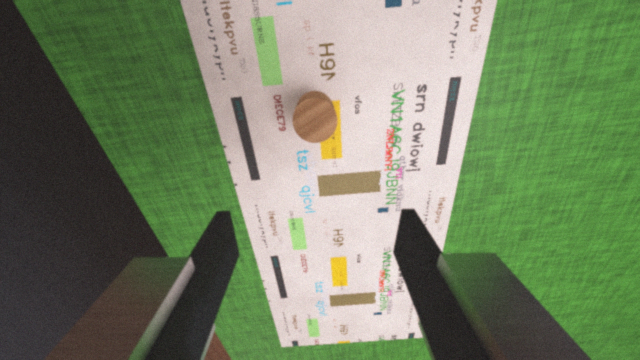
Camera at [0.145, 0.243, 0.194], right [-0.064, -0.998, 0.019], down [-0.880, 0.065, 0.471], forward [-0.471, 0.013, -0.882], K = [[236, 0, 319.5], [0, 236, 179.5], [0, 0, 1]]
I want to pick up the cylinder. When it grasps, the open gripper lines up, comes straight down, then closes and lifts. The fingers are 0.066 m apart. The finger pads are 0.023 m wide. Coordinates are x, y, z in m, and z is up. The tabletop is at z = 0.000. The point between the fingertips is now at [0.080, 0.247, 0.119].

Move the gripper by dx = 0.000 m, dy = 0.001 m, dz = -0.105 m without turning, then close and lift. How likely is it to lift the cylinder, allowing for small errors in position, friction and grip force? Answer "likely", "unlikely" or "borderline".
borderline
